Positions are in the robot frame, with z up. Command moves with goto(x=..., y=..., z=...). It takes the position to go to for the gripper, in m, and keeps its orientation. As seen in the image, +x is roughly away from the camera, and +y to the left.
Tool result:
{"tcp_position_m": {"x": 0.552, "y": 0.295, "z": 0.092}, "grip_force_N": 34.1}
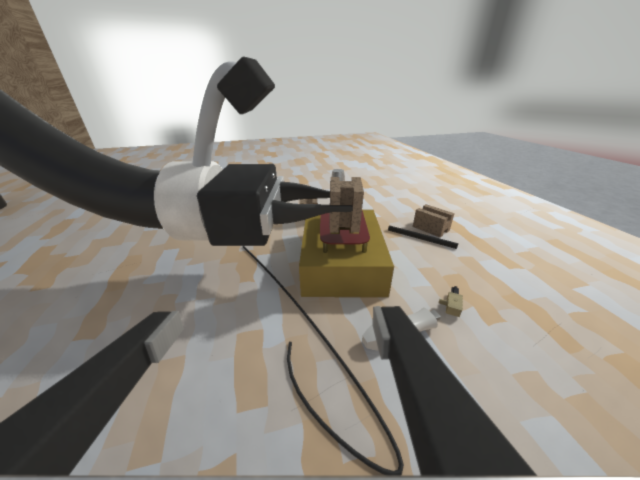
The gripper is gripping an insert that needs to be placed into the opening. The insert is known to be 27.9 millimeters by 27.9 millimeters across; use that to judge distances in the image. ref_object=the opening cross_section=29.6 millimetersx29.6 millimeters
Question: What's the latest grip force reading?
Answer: 34.1 N
